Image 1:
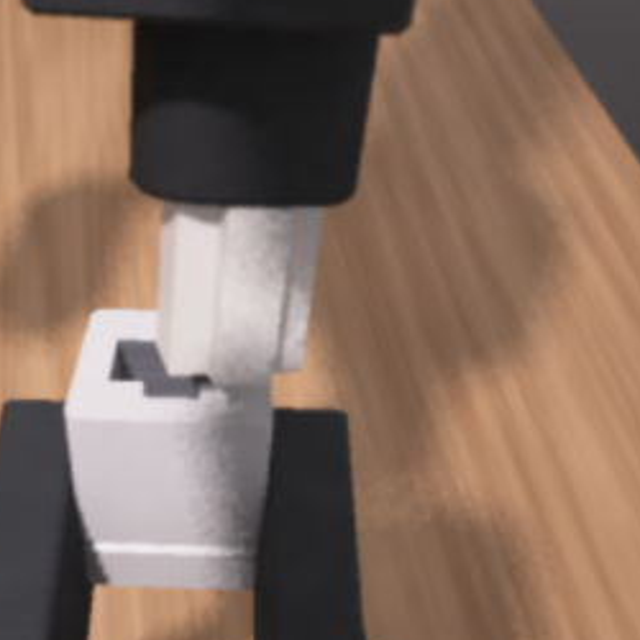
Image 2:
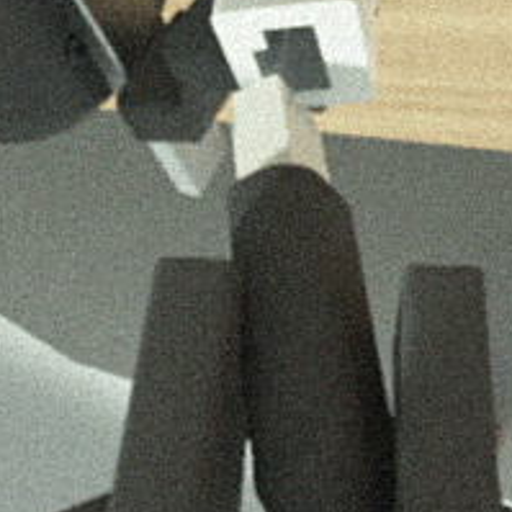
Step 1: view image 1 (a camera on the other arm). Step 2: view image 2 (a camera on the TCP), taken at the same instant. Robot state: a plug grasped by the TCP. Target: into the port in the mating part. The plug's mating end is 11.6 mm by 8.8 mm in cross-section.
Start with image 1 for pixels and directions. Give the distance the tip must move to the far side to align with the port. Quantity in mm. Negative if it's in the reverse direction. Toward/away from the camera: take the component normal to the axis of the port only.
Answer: 4

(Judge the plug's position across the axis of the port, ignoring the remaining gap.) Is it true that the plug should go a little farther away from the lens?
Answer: Yes

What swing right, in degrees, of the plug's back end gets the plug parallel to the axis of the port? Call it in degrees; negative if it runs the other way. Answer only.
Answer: -3

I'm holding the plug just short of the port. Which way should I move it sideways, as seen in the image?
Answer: Left.

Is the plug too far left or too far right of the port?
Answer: right

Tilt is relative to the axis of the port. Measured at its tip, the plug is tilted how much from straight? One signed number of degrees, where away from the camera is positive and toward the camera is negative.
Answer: -11°

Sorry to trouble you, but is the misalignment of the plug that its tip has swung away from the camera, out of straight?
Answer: No

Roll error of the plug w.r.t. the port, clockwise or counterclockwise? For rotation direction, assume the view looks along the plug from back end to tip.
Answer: Counterclockwise

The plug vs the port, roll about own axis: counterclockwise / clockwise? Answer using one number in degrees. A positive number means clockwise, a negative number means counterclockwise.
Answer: -14

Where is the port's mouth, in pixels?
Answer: x=174, y=361

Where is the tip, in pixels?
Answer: x=226, y=358

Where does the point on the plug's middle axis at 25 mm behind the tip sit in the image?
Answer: x=254, y=55

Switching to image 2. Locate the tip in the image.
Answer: x=276, y=107

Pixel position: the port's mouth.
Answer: x=298, y=60

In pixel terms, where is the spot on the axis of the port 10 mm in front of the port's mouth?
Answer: x=292, y=121

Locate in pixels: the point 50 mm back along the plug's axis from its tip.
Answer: x=333, y=498

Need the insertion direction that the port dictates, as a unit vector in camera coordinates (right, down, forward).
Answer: [0.02, -0.85, 0.52]

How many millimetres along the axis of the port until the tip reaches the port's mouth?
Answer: 3 mm

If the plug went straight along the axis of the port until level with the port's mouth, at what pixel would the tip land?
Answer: x=278, y=88

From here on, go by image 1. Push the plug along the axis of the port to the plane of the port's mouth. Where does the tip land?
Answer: x=225, y=387

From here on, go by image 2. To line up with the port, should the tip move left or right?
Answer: Right

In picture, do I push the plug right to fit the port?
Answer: Yes
